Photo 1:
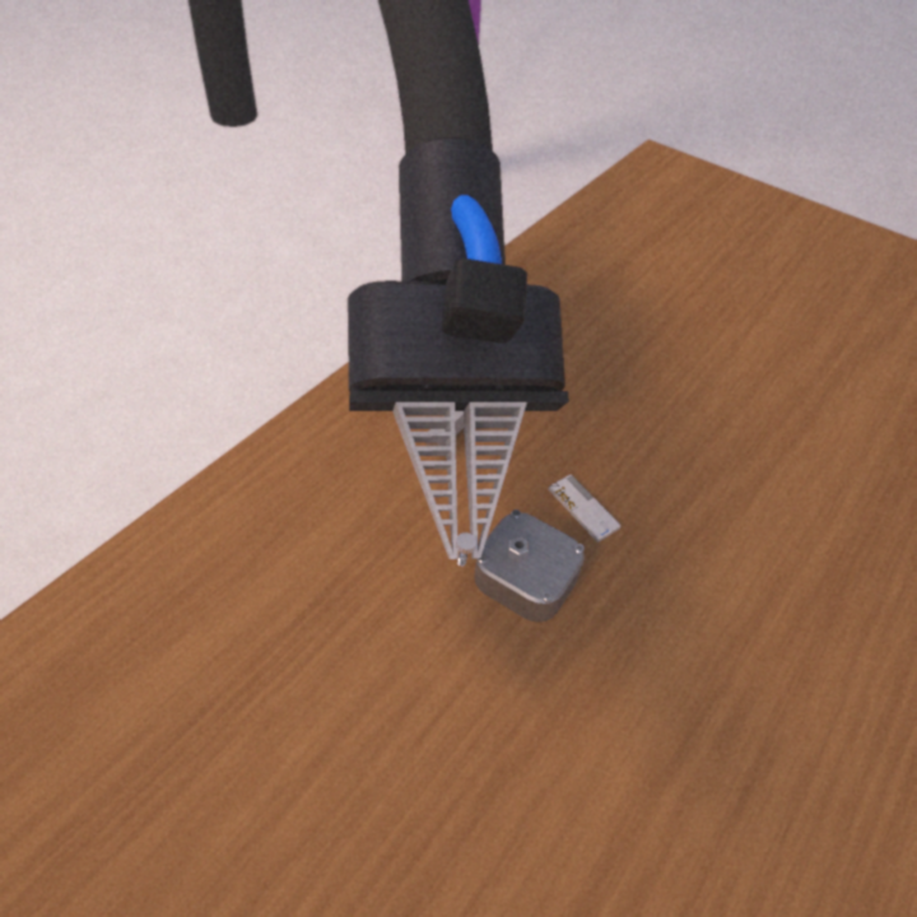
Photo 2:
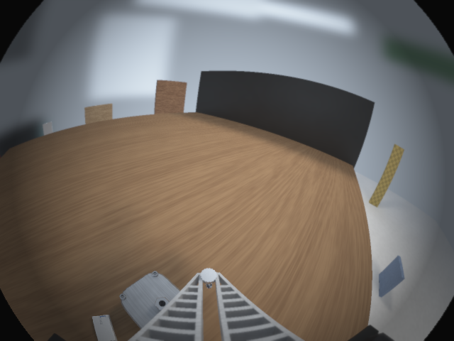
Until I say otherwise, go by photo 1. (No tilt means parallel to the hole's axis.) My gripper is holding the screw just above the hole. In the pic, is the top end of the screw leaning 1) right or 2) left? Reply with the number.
1

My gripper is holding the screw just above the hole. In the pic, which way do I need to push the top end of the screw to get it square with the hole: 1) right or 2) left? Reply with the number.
2

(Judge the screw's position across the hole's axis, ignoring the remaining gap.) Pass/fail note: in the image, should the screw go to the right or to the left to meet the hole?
To the right

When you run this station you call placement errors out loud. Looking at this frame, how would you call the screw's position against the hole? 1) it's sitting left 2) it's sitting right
1

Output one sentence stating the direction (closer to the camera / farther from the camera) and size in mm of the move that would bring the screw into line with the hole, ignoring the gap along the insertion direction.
Move it 20.9 mm farther from the camera.
